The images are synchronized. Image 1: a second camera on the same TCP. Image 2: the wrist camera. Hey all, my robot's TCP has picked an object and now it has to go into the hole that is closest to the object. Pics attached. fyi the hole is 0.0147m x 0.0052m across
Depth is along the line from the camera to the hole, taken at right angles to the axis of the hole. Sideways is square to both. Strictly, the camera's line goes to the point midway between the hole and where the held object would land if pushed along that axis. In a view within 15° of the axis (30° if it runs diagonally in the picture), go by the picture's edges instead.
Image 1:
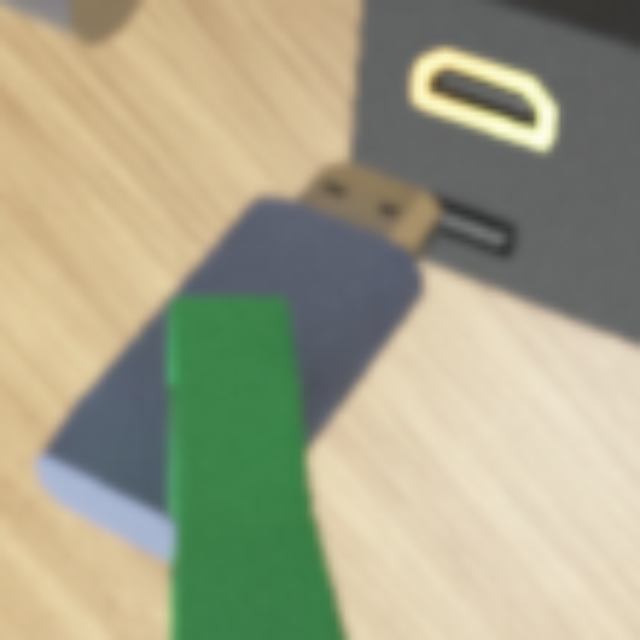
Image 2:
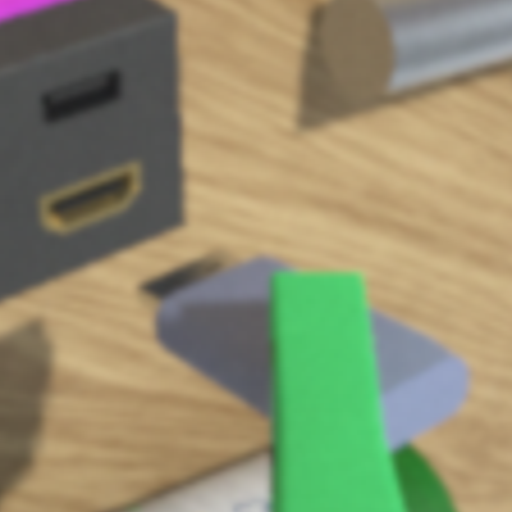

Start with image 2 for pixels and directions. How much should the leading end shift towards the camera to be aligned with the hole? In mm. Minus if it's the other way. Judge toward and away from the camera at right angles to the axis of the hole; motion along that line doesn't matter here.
0

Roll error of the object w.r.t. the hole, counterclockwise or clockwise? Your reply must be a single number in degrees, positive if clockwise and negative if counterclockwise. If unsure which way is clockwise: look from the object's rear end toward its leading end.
0

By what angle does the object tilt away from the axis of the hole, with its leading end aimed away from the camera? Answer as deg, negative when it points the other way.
10

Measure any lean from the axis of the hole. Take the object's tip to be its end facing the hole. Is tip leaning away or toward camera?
away

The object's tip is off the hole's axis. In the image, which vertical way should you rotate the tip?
Up

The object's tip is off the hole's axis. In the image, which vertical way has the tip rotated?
Down

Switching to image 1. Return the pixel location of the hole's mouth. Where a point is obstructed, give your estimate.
[483, 95]

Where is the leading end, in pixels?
[383, 189]

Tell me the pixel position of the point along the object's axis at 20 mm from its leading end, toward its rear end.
[279, 319]

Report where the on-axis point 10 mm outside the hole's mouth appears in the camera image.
[444, 133]

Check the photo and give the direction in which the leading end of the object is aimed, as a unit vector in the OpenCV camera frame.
[0.59, -0.63, 0.50]

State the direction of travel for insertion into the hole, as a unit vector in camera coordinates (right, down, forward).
[0.60, -0.47, 0.65]

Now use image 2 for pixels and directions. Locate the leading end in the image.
[180, 280]

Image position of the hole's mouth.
[91, 200]

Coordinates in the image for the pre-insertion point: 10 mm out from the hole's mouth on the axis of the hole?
[126, 231]

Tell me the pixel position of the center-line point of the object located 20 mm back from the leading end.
[267, 330]

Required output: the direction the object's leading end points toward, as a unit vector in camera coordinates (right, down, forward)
[-0.57, -0.28, 0.77]

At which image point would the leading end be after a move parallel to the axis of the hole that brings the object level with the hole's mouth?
[92, 201]

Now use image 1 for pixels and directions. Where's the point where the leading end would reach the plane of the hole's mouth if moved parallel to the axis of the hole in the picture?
[483, 93]

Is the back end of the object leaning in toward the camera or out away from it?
away

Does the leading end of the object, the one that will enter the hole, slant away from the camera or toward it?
toward
